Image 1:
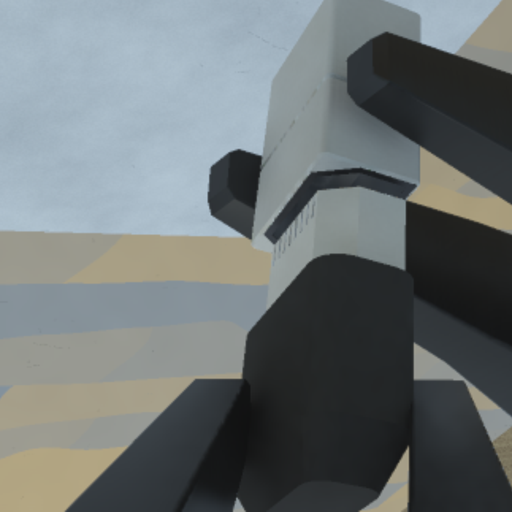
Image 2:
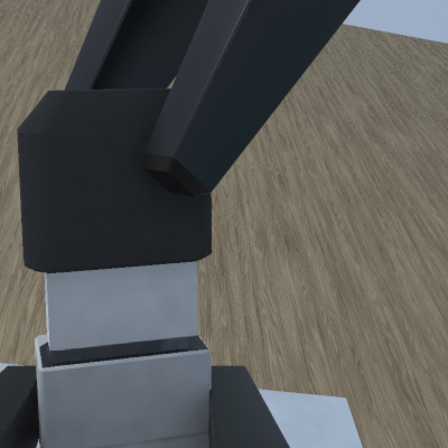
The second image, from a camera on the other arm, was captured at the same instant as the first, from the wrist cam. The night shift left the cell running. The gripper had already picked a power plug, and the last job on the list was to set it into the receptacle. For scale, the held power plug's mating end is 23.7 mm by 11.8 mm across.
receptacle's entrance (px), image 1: (331, 217)
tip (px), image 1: (332, 229)
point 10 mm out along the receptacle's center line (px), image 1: (327, 277)
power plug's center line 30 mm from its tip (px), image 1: (319, 429)
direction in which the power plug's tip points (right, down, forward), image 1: [0.00, -0.77, 0.64]
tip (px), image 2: (120, 331)
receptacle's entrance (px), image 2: (120, 342)
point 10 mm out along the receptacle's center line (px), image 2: (118, 284)
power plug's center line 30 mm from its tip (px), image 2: (114, 152)
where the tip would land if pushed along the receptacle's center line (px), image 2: (120, 342)
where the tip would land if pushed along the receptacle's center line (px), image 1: (332, 218)

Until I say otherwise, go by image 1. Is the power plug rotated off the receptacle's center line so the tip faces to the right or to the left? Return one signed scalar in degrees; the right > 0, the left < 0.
0

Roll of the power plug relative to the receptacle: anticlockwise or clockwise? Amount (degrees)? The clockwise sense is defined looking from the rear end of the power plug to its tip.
0°

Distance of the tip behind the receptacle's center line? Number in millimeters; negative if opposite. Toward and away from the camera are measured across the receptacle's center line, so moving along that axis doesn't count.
0.1

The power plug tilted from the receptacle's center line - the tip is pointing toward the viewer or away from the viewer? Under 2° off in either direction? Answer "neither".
neither
